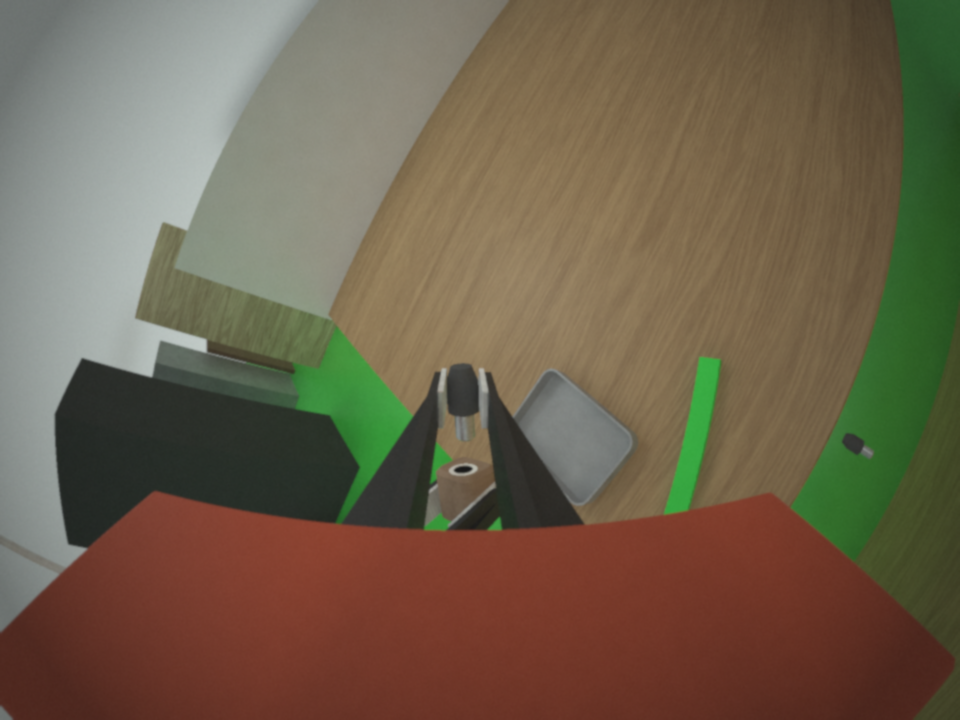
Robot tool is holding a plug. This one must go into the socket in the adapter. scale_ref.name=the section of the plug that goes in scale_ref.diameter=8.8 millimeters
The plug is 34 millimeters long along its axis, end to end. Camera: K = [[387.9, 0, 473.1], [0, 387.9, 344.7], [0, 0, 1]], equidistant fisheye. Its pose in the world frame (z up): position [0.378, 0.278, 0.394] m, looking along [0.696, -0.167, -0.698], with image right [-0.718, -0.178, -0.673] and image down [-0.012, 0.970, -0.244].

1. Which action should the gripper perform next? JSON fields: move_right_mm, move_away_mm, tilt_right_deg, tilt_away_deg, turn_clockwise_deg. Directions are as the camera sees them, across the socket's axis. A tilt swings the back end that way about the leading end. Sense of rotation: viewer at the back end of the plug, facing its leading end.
{"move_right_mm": -2.7, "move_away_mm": 1.2, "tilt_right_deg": -1, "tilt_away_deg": 7, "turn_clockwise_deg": 0}

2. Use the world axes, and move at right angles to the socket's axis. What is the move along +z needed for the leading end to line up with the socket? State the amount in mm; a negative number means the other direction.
1.1

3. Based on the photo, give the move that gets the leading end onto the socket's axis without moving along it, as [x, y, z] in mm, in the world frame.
[2.8, 0.4, 1.1]

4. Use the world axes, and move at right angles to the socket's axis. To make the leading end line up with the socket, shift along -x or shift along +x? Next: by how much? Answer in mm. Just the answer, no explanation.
2.8 mm +x

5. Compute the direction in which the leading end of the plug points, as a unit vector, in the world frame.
[0.10, 0.90, -0.43]
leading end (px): (465, 438)
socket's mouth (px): (463, 469)
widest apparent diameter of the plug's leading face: 13 px
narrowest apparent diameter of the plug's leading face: 6 px
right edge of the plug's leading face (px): (472, 438)
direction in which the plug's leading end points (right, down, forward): [0.06, 0.97, 0.22]
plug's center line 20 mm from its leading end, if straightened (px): (461, 396)
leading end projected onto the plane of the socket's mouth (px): (469, 470)
